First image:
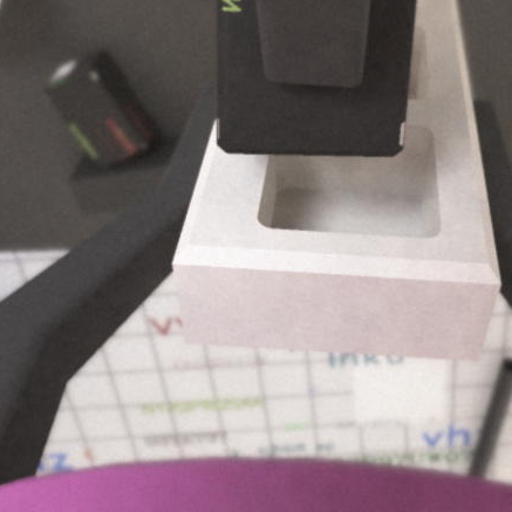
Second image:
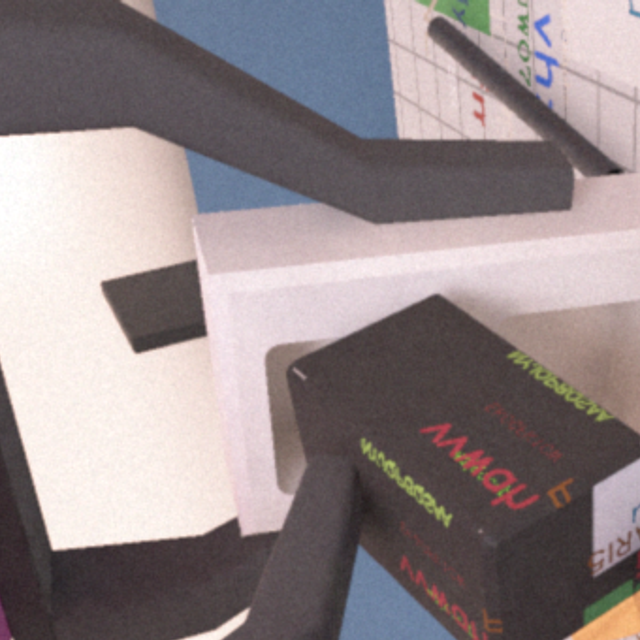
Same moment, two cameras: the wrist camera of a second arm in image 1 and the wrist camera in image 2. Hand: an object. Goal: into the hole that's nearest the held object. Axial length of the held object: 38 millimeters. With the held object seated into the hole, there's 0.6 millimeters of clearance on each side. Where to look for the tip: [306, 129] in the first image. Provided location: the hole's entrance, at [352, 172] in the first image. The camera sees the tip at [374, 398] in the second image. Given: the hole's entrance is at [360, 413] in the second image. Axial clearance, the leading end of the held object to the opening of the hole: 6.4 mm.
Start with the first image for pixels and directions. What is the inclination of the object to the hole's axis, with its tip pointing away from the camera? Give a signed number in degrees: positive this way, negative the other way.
-20
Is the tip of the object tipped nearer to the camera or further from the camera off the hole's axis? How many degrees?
nearer, 20°
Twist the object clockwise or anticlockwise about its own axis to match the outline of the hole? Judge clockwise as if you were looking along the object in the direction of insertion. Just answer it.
clockwise
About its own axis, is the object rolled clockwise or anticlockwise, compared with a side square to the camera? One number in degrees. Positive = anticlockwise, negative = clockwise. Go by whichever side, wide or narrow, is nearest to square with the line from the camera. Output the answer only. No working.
4
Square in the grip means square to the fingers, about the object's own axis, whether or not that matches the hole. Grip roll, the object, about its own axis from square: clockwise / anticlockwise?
anticlockwise
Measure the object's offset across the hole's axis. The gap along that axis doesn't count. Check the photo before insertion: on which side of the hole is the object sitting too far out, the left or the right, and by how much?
The left, 6.3 mm
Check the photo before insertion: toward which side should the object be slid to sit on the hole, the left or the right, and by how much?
The right, 6.3 mm
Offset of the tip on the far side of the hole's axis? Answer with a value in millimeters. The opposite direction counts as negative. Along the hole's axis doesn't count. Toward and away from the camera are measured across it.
0.6
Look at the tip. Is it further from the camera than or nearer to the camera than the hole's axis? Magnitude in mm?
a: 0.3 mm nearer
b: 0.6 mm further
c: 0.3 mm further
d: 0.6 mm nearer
b
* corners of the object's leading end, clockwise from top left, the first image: [231, 106], [371, 110], [395, 157], [224, 153]
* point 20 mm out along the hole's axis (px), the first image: [361, 44]
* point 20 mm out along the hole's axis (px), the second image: [398, 507]
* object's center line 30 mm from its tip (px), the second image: [529, 527]
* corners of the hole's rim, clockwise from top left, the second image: [262, 346], [448, 323], [445, 470], [278, 497]
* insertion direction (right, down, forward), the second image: [-0.30, -0.65, 0.70]
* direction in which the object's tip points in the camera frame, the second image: [-0.61, -0.54, 0.58]
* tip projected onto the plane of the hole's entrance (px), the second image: [362, 370]
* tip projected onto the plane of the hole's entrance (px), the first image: [305, 167]
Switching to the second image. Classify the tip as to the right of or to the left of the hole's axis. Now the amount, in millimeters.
right, 2.3 mm
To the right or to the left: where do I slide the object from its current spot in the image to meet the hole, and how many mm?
To the left, 2.3 mm
